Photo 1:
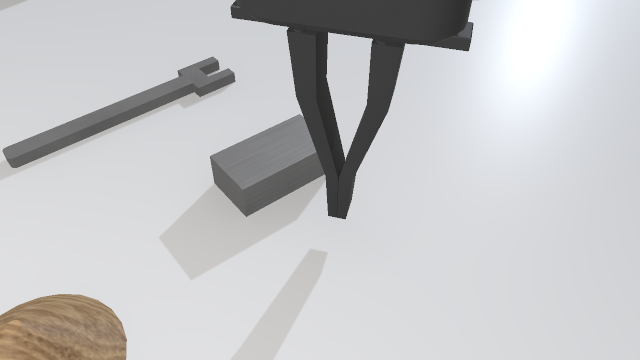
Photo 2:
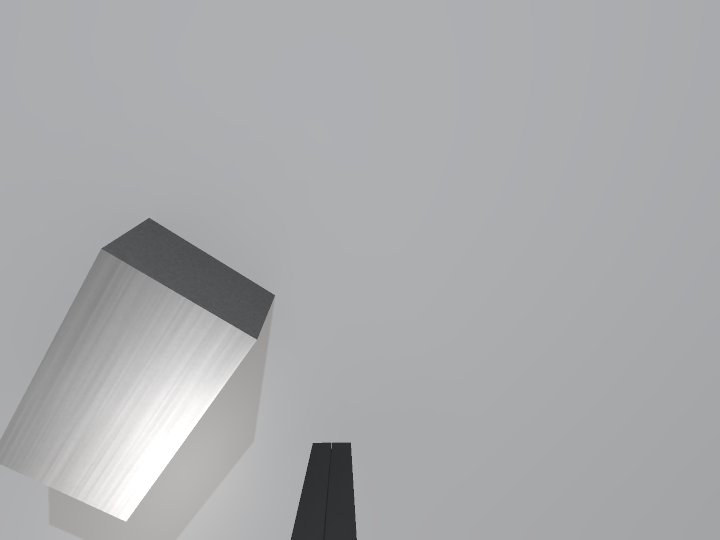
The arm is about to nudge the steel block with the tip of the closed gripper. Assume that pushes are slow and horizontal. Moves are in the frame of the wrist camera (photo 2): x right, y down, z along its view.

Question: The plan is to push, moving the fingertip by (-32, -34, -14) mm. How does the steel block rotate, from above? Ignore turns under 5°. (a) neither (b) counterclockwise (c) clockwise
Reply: b
